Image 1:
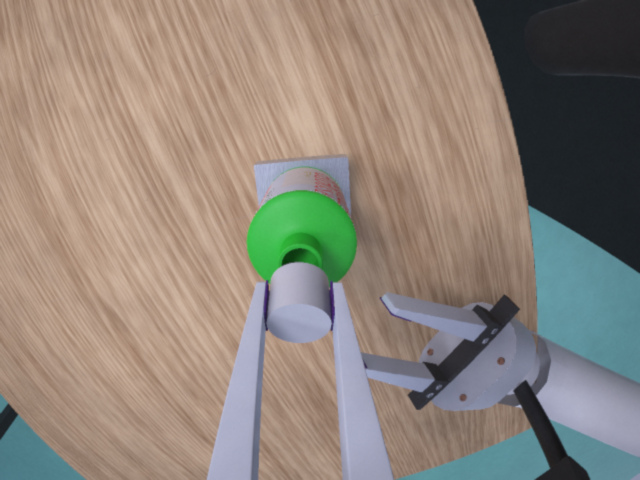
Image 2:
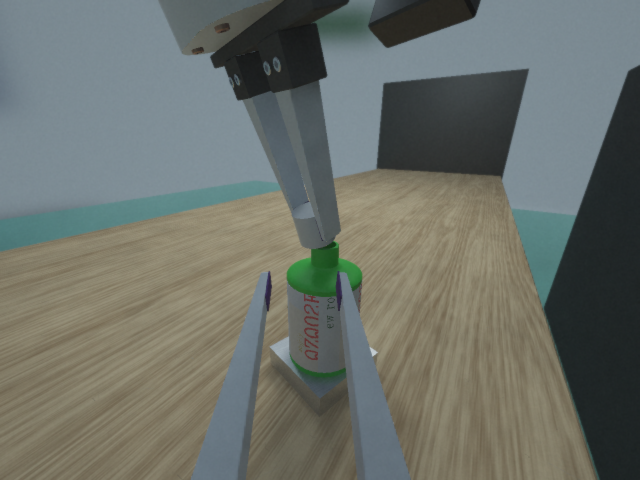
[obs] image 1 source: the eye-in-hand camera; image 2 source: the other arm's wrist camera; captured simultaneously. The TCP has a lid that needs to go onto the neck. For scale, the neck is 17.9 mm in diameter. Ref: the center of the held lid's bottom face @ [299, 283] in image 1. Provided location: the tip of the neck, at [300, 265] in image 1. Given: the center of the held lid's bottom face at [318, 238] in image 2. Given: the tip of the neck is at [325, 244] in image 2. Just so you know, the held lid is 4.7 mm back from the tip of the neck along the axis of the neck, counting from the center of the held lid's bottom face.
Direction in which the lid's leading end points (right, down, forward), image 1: [-0.03, -0.62, 0.78]
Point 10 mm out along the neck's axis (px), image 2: [325, 229]
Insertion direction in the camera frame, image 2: [-0.01, 0.94, 0.35]
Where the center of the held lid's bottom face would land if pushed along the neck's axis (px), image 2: [318, 245]
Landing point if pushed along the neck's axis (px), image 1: [300, 277]
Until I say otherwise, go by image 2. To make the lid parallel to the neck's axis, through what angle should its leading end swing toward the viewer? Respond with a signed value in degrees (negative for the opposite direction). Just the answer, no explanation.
11
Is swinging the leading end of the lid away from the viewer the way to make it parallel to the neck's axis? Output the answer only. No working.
No
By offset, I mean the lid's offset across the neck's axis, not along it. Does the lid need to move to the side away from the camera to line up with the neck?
Yes
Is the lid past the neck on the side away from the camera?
No
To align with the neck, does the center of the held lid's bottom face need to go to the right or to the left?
Right
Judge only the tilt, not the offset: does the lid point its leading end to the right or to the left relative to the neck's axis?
Right
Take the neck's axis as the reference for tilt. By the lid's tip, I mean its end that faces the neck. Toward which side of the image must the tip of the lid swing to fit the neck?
Left
